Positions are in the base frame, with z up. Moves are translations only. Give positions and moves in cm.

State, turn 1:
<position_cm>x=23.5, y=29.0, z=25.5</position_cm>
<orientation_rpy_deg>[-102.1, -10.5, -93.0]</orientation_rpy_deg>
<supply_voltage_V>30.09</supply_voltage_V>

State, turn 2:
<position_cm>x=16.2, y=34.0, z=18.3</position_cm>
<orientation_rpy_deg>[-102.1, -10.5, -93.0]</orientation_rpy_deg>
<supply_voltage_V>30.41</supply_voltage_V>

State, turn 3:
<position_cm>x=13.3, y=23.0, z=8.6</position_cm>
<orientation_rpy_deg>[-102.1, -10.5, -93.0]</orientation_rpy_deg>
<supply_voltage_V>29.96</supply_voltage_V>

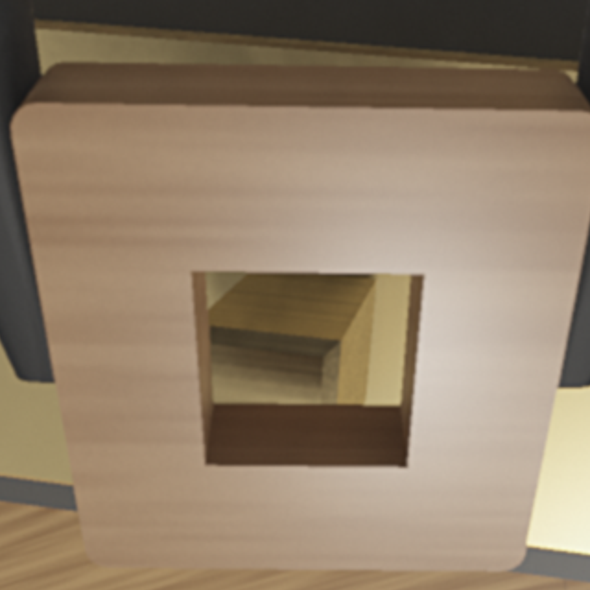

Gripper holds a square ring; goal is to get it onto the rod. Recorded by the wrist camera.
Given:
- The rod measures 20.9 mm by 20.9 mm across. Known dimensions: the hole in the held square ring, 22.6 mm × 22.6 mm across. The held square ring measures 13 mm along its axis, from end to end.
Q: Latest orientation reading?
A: [-102.1, -10.5, -93.0]
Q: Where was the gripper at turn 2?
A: x=16.2, y=34.0, z=18.3
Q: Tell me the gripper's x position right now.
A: 13.3
